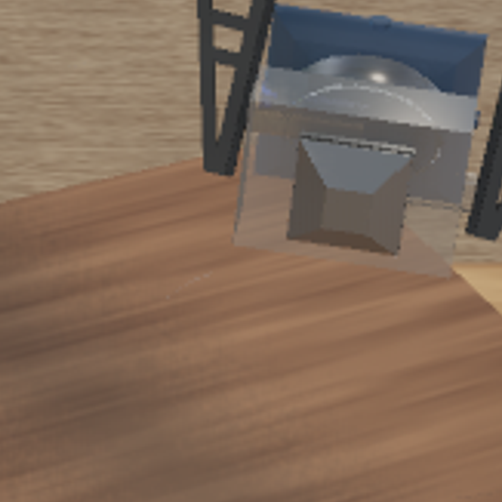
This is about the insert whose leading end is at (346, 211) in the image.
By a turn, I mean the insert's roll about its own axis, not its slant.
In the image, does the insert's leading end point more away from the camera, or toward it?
Toward
